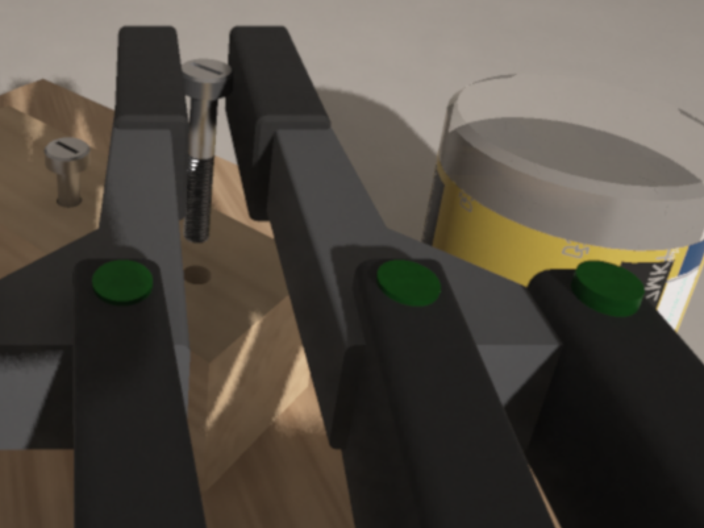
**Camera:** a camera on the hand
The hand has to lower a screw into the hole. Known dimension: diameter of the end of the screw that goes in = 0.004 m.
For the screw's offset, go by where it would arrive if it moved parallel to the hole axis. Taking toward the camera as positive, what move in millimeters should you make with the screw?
4 mm
